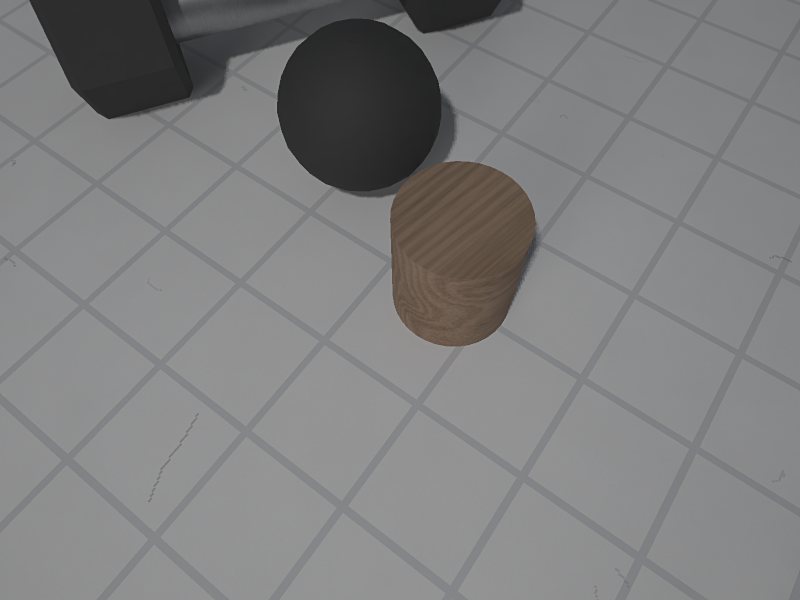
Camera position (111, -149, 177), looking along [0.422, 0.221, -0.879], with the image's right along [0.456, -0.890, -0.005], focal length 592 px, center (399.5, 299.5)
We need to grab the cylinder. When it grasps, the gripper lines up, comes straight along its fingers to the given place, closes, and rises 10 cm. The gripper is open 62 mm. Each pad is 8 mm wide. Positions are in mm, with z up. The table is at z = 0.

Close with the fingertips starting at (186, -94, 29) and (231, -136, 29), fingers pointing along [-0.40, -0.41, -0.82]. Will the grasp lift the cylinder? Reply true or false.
true
